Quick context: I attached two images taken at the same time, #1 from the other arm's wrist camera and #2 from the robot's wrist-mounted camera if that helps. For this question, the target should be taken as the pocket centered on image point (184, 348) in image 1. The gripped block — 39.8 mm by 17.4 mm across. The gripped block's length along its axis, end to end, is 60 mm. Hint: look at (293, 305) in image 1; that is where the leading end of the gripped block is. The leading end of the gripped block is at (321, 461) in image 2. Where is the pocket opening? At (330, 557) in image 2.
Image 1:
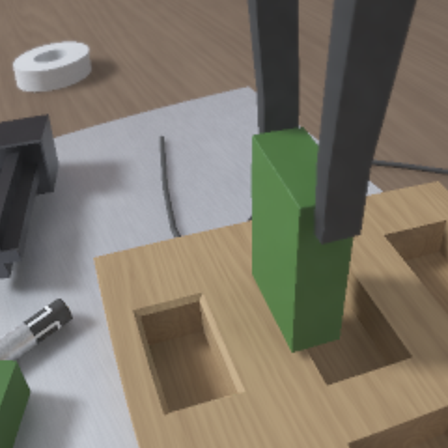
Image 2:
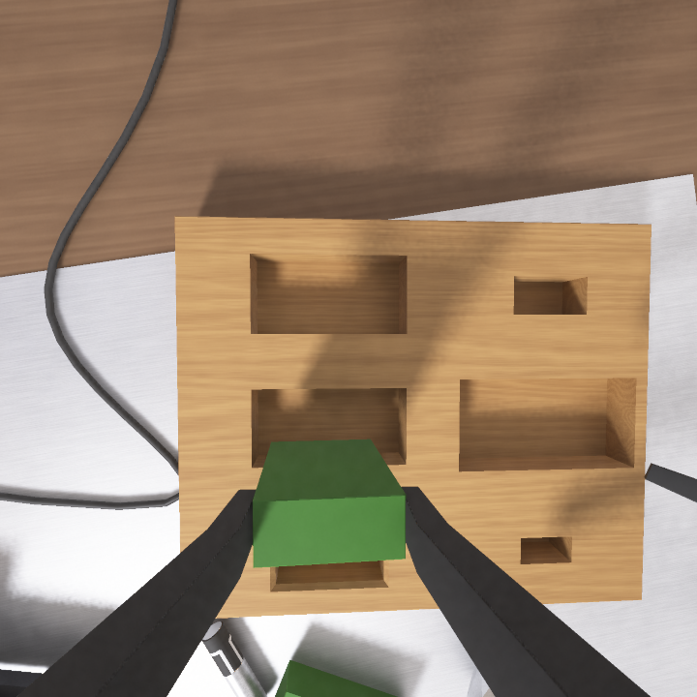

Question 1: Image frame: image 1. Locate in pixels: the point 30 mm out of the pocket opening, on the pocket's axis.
(173, 282)
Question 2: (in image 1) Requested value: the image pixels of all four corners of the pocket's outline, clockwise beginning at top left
(139, 312), (199, 297), (237, 389), (168, 409)
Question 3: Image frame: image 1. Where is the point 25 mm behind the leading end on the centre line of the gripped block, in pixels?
(296, 252)
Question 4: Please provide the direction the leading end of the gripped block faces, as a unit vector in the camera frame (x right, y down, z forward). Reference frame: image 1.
[-0.09, 0.72, 0.69]
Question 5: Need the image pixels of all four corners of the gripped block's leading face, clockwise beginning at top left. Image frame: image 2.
(271, 441), (370, 438), (370, 481), (271, 485)
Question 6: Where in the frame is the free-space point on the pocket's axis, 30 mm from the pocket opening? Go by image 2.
(331, 605)
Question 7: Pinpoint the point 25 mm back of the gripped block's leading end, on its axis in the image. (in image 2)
(324, 483)
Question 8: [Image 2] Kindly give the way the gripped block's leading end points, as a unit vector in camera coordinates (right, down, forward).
[-0.10, -0.03, 0.99]
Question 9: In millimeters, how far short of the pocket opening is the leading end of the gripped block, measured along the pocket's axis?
2.7 mm
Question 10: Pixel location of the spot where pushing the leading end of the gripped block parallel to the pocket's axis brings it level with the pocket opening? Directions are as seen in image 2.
(321, 459)
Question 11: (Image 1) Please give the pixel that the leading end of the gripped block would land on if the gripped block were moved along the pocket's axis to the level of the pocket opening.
(293, 311)
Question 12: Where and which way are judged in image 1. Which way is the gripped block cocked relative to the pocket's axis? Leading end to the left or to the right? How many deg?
1° left
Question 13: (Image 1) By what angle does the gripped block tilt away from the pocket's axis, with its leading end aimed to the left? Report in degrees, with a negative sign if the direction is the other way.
1
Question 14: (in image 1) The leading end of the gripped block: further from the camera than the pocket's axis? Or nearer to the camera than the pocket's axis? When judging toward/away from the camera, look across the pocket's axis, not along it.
further
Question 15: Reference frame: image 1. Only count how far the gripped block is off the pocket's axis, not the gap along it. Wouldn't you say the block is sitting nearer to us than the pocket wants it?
No
